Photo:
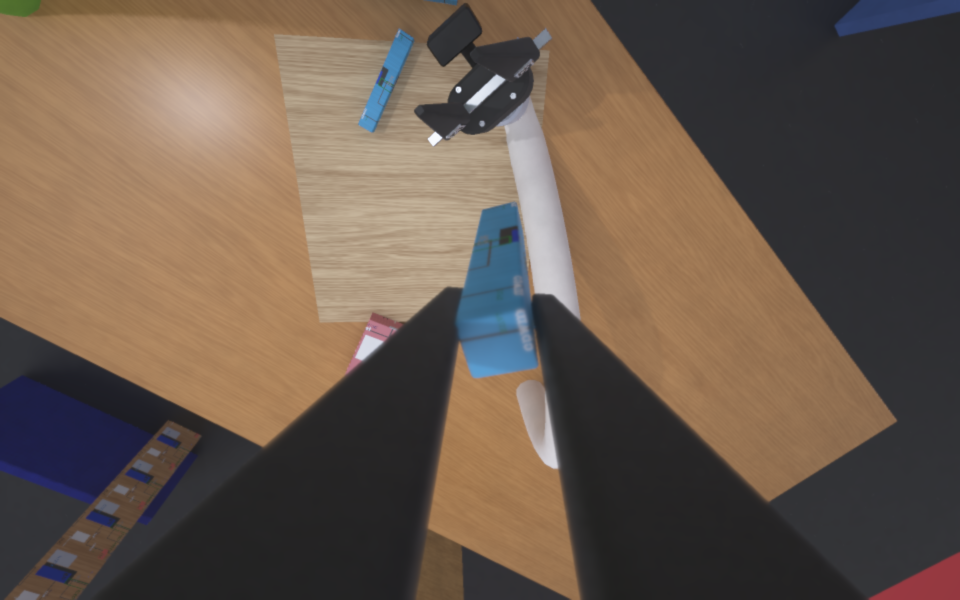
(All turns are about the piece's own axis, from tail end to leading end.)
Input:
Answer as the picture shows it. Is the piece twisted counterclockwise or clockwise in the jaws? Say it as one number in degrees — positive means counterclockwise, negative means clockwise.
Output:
+18.3

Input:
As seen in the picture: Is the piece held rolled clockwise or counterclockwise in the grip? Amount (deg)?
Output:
counterclockwise, 18.3°
